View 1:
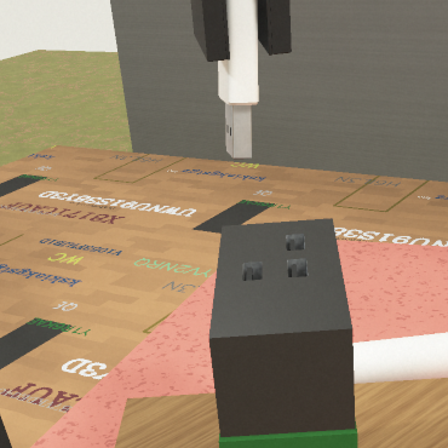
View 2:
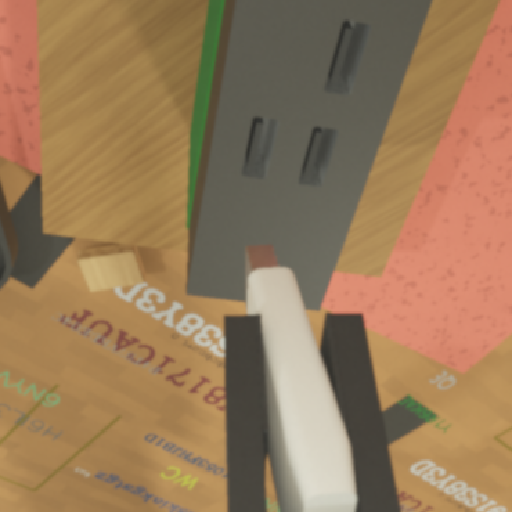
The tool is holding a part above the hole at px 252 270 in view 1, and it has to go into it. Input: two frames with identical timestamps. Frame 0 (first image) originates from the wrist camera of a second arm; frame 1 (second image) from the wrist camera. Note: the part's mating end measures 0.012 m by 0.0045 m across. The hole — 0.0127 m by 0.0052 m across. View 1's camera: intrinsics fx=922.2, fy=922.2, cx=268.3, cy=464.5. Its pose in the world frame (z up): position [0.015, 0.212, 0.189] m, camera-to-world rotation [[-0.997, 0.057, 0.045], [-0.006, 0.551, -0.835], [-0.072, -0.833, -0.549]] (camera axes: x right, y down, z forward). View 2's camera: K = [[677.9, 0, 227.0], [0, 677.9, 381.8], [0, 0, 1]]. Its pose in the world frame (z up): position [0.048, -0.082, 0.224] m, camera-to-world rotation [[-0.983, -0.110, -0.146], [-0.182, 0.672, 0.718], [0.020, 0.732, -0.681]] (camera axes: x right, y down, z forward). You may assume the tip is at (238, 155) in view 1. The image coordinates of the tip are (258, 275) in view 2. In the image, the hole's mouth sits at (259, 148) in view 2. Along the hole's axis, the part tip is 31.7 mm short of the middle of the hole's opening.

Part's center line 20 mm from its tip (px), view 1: (237, 63)
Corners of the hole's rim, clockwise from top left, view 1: (243, 262), (262, 261), (262, 279), (242, 280)
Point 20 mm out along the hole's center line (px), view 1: (245, 195)
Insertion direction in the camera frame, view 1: [0.07, 0.83, 0.55]
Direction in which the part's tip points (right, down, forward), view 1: [0.00, 0.89, 0.46]
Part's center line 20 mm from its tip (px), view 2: (277, 347)
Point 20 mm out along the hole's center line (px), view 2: (265, 205)
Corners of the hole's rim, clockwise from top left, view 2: (253, 116), (279, 120), (265, 179), (240, 175)
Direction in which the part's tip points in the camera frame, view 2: [-0.11, -0.66, 0.74]
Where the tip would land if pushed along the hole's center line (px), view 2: (250, 178)
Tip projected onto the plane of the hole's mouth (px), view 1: (250, 280)
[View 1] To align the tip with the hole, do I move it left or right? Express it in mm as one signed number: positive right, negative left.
+0.8
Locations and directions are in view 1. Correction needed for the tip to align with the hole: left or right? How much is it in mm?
0.8 mm right
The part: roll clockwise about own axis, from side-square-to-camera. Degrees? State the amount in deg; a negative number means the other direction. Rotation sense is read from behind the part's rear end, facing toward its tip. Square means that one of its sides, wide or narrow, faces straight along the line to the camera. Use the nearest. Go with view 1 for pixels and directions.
-8.5
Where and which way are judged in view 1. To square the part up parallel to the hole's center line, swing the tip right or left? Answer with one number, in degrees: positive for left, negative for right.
-4.3
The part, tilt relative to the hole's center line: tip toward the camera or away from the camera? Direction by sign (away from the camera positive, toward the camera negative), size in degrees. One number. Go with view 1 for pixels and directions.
-5.9
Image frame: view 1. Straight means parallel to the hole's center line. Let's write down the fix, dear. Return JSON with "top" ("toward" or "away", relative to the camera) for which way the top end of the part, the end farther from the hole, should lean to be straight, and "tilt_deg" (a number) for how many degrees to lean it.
{"top": "toward", "tilt_deg": 5.9}
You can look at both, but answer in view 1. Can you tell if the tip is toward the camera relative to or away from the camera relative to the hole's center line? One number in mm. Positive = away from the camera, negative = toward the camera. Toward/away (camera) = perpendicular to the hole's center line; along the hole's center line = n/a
-6.5
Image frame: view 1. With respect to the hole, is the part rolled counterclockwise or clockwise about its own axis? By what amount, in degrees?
10.4° counterclockwise
